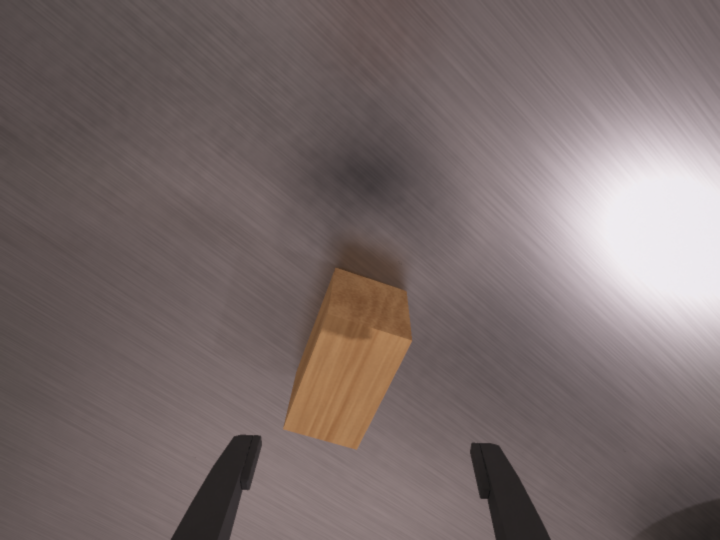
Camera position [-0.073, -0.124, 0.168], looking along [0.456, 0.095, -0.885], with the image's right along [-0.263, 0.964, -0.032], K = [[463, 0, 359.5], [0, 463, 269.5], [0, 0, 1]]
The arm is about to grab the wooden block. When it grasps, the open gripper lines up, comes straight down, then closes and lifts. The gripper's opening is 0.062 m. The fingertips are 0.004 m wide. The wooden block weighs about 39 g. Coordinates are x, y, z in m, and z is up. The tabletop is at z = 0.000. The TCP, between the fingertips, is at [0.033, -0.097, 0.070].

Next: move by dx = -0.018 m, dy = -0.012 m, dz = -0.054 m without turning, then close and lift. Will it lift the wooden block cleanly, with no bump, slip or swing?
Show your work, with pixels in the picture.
Open fingertips: [269, 288] and [432, 293]
Their height above the table: 0.016 m
Way in: clear.
The fingers overlap it by 0.018 m from their tips.
They only catch its edge, so the first finger pushes it aside.
Answer: No.
